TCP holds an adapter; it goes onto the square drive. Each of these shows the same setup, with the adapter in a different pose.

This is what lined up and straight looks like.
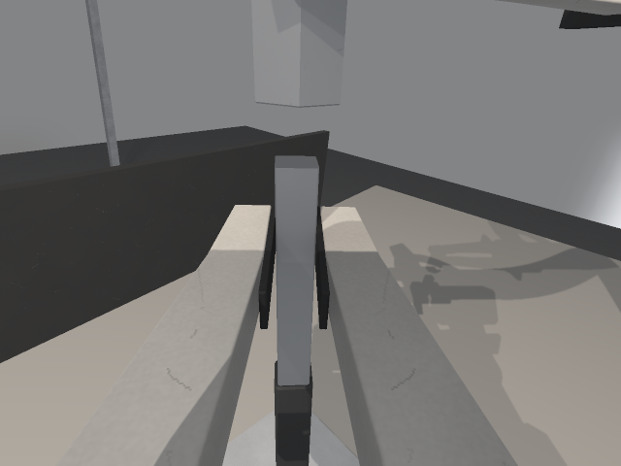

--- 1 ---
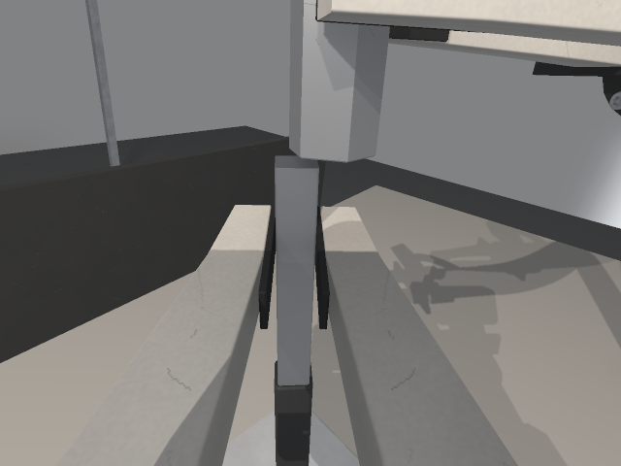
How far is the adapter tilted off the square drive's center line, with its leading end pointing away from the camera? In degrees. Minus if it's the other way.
-3

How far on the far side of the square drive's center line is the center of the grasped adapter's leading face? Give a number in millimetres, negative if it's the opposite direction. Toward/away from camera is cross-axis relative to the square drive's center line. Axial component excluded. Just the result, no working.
-1.0

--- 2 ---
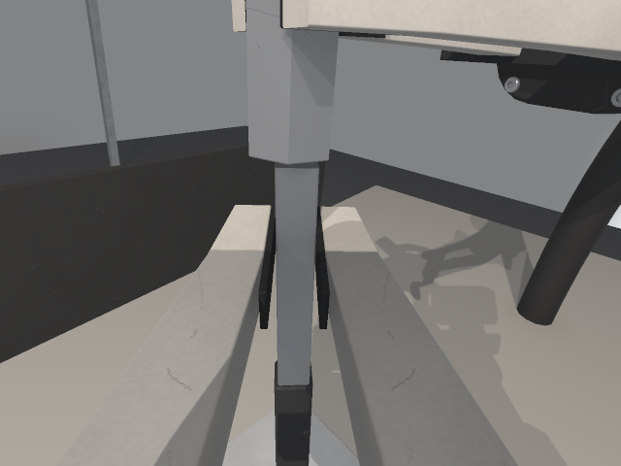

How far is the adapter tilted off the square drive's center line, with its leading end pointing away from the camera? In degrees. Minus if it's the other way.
-2

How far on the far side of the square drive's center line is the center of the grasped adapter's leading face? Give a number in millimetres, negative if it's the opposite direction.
-0.1
